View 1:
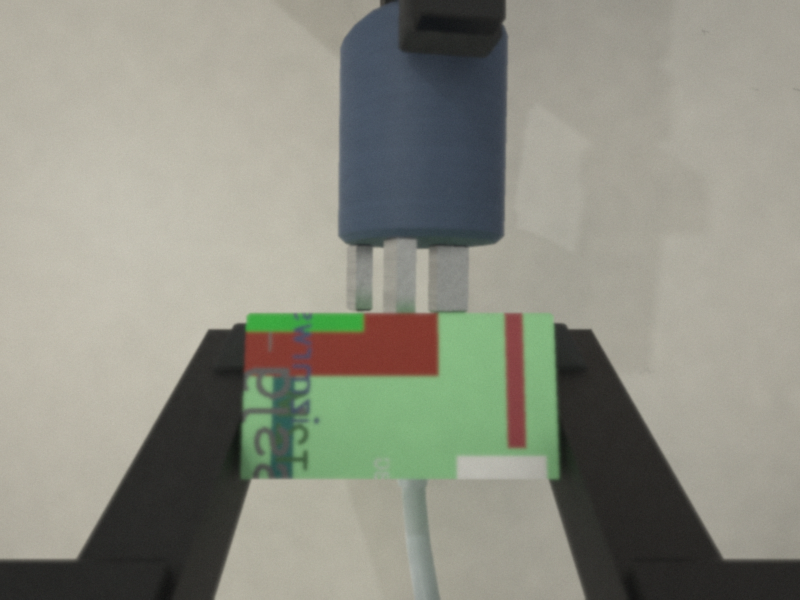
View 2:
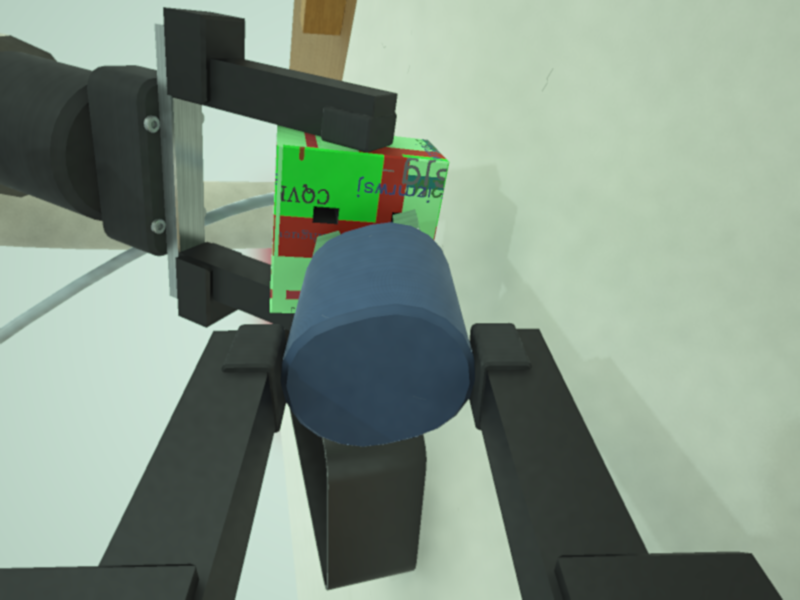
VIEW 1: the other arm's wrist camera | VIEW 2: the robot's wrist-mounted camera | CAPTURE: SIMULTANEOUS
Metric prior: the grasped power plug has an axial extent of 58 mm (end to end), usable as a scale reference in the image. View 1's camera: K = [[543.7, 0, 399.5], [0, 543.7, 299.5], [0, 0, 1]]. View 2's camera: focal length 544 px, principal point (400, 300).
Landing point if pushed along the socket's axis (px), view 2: (376, 254)
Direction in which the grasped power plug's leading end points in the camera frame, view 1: [-0.01, 1.00, 0.03]
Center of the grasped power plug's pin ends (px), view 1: (417, 312)
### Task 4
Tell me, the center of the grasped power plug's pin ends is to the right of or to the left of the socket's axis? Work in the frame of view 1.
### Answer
Right
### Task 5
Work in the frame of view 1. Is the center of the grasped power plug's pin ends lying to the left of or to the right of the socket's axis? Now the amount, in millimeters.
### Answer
1.1 mm right
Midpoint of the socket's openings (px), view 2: (361, 249)
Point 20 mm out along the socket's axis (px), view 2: (371, 280)
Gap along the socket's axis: 3.0 mm
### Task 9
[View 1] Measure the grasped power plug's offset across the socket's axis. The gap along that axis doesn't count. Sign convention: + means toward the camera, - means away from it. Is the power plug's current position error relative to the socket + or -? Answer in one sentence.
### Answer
The error is -.
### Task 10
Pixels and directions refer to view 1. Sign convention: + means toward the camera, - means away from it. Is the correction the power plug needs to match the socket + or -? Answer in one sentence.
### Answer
The correction is +.
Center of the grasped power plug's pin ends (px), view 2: (378, 258)
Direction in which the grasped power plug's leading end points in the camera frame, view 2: [-0.04, -0.49, 0.87]
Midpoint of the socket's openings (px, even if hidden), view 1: (412, 324)
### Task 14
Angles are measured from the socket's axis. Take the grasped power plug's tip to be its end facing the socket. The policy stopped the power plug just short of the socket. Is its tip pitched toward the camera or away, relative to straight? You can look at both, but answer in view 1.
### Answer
Its tip is pitched away from the camera.
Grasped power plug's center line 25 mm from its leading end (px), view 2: (378, 301)
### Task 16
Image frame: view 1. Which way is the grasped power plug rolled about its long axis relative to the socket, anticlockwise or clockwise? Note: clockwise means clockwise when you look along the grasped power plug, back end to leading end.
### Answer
Anticlockwise
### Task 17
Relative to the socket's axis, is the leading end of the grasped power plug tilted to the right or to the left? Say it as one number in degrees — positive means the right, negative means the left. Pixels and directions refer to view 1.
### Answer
-1
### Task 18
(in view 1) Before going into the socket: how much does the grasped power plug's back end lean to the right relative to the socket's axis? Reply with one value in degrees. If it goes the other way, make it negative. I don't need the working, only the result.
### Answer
1
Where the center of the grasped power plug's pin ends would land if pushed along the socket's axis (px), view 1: (417, 326)
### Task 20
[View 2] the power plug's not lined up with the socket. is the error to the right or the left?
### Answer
to the right
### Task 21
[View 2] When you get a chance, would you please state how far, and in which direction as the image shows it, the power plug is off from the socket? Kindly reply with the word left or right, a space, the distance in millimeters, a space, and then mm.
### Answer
right 3.7 mm
